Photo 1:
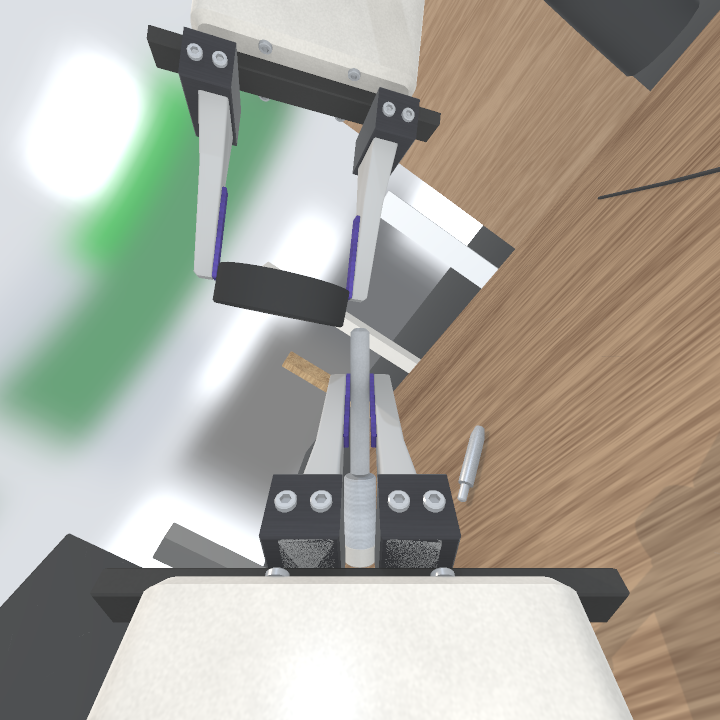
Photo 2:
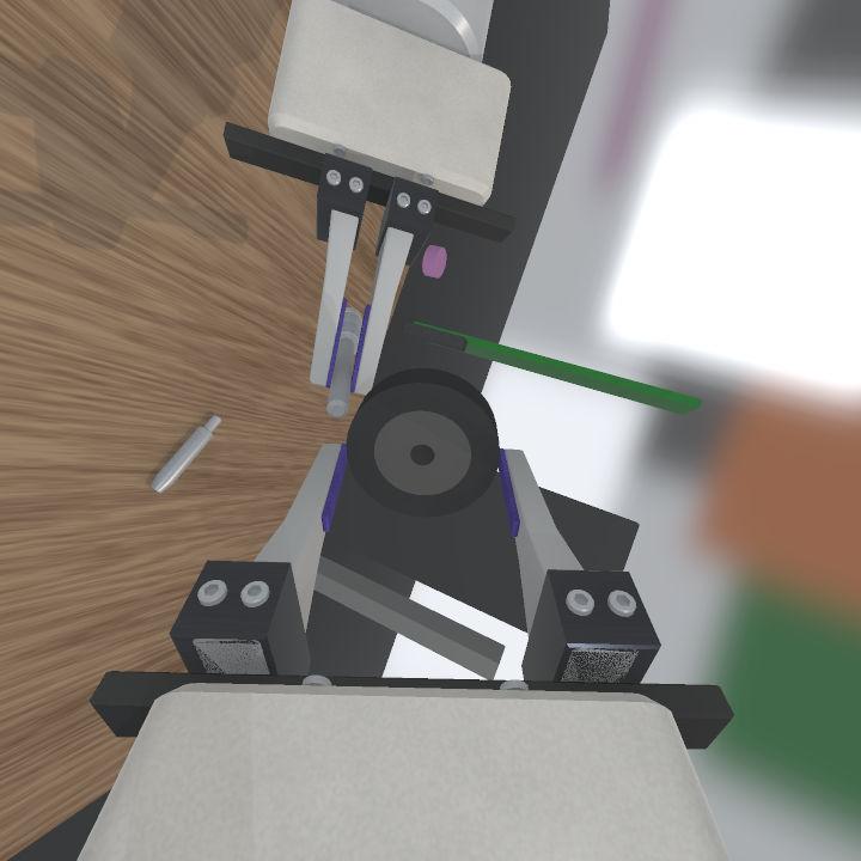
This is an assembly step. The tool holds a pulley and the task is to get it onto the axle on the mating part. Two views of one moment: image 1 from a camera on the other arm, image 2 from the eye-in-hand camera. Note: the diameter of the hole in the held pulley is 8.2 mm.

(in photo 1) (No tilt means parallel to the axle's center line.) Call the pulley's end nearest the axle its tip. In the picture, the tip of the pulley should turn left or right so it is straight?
right
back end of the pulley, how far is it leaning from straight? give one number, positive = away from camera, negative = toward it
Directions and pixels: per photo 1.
-5°
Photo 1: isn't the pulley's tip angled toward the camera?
no
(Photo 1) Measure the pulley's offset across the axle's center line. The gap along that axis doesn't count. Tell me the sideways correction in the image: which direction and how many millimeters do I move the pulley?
Right, 32.3 mm
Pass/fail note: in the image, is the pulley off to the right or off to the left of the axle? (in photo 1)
Off to the left
